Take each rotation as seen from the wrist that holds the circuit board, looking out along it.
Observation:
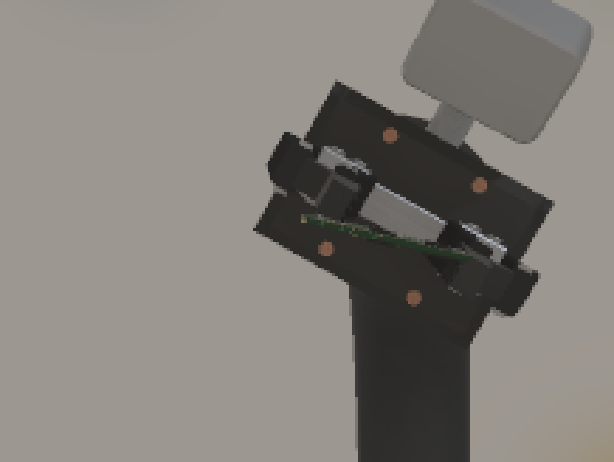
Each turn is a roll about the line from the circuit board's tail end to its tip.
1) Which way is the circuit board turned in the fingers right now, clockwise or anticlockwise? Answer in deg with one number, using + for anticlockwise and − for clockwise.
-16

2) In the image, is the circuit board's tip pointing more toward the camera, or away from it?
Toward
